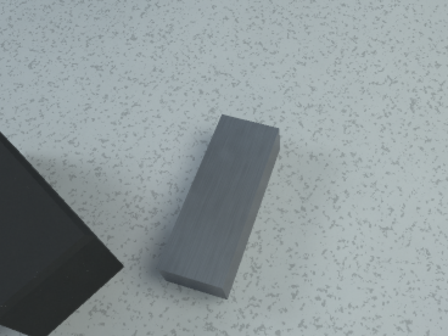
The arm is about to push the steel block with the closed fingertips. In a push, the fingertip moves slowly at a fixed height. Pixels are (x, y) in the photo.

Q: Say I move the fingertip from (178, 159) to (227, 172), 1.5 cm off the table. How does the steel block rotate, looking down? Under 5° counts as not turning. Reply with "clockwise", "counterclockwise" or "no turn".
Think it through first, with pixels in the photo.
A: In the photo, it goes mostly right.
The center of mass is at (224, 202).
The push's line passes above the center of mass.
Pushing right, above the center of mass, turns it clockwise.
Answer: clockwise
